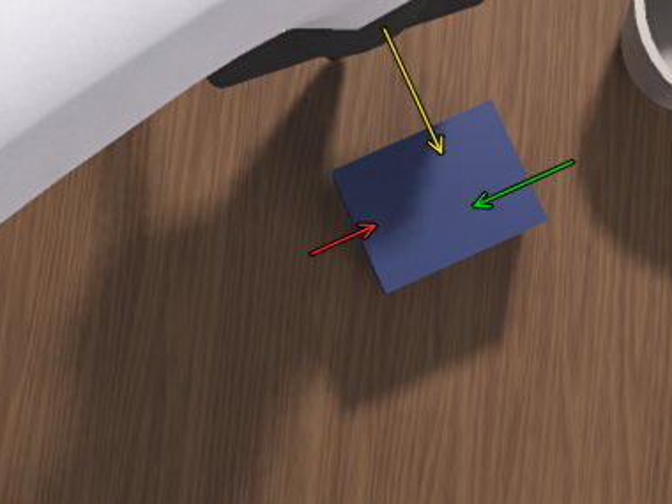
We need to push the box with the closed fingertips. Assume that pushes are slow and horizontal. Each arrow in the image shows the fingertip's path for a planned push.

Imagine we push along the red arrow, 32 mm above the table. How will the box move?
It slides along with almost no turn.
